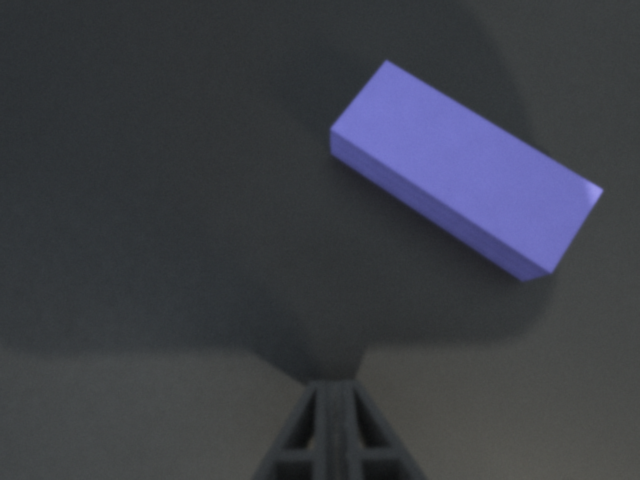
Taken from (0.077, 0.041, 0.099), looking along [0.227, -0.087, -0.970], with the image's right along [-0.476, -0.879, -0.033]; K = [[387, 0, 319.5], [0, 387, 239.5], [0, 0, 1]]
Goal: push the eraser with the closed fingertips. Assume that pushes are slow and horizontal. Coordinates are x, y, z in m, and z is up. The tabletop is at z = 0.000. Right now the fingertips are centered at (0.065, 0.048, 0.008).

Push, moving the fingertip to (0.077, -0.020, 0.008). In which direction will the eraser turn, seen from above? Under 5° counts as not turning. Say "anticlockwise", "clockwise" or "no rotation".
anticlockwise

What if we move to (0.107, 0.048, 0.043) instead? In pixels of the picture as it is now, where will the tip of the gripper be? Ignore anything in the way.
(207, 182)

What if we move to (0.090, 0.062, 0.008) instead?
(231, 330)

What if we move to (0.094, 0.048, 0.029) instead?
(259, 271)
